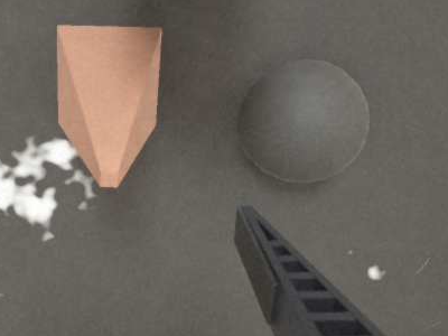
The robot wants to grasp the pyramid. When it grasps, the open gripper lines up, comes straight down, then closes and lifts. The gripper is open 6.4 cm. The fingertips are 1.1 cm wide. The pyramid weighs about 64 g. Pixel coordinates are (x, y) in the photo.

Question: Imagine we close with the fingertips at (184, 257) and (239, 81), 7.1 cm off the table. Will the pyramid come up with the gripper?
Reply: No
